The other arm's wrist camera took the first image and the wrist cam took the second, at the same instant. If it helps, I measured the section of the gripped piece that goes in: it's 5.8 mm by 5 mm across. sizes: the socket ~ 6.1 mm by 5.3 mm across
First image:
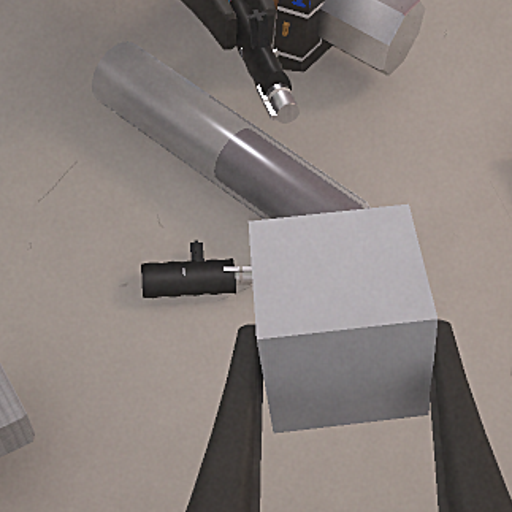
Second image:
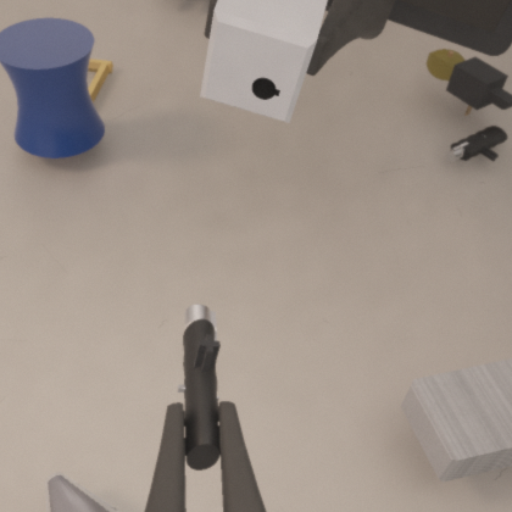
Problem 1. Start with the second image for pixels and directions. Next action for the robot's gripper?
Swing the gripped piece's back end 15 degrees to the left and 8 degrees away from the viewer, pivoting on its tip. Move the gripped piece 10.3 mm toward the viewer. Then push it straight in.
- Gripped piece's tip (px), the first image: (288, 113)
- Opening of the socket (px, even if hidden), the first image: (311, 274)
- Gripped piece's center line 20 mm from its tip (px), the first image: (254, 48)
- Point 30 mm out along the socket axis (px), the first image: (293, 140)
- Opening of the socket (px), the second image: (263, 88)
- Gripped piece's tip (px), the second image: (197, 312)
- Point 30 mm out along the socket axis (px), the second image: (232, 193)
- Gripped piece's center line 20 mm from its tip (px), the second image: (201, 403)
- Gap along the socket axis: 51.1 mm
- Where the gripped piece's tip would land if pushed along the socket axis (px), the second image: (253, 127)
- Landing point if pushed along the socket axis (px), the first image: (314, 320)
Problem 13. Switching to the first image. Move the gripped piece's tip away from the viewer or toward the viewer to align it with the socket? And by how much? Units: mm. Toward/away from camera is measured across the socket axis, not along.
Toward, 10.3 mm
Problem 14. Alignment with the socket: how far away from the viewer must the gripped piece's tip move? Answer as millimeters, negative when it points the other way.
-10.3
